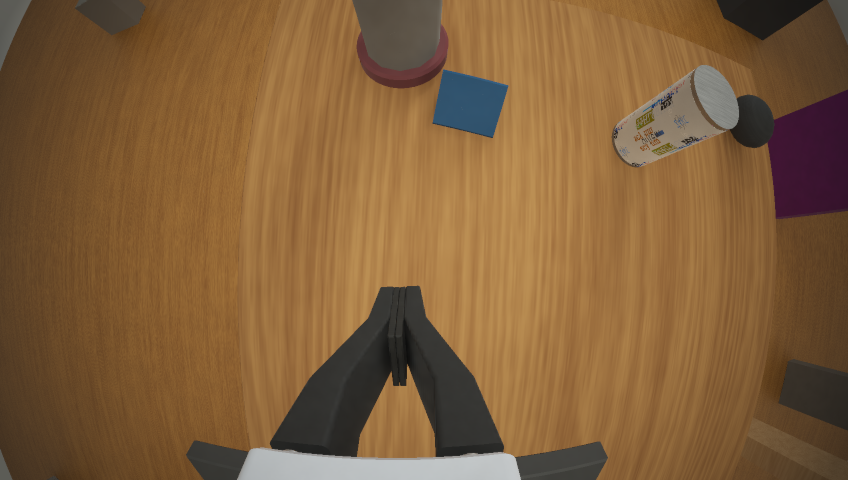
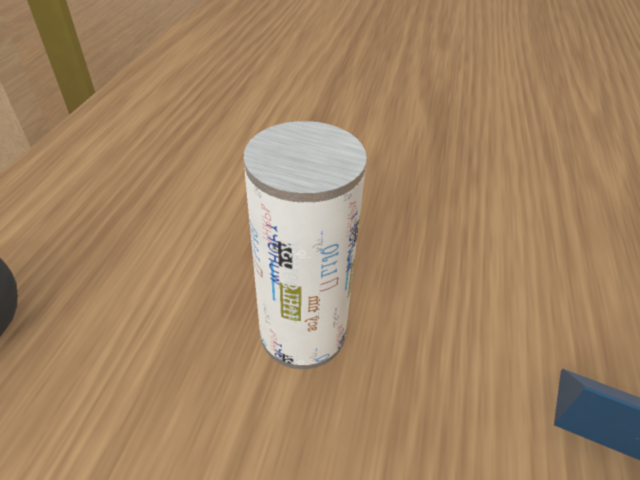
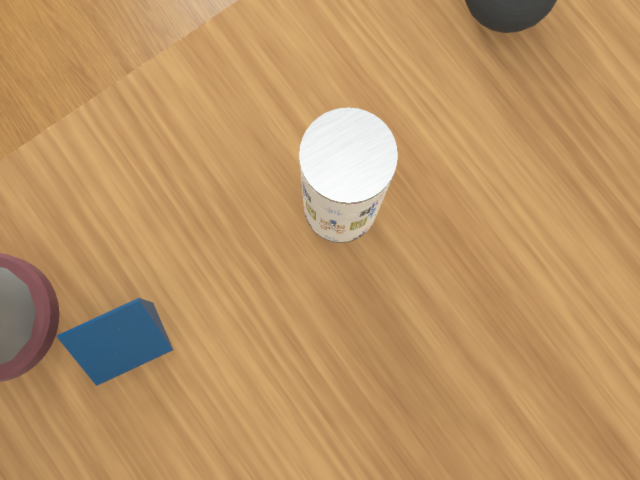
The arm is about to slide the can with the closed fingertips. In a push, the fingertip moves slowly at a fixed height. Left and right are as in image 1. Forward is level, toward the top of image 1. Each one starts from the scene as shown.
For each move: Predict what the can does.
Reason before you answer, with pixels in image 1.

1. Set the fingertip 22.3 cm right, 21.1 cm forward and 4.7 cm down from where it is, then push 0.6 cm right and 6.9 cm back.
Center of mass: (669, 122)
Path: (677, 26) to (703, 98)
The push is 11.8 cm up, and the edge of the base is 2.6 cm past the center of mass.
Tipping takes table friction over about 0.2, and most tables have more.
Answer: It starts to tip over.

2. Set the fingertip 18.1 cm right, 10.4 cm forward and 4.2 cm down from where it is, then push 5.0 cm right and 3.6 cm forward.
Center of mass: (669, 122)
Path: (674, 132) to (710, 99)
The push is 12.3 cm up, and the edge of the base is 2.6 cm past the center of mass.
Tipping takes table friction over about 0.2, and most tables have more.
Answer: It starts to tip over.

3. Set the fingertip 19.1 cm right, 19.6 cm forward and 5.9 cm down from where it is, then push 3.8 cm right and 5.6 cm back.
Center of mass: (669, 122)
Path: (646, 38) to (694, 105)
The push is 10.6 cm up, and the edge of the base is 2.6 cm past the center of mass.
Tipping takes table friction over about 0.2, and most tables have more.
Answer: It starts to tip over.
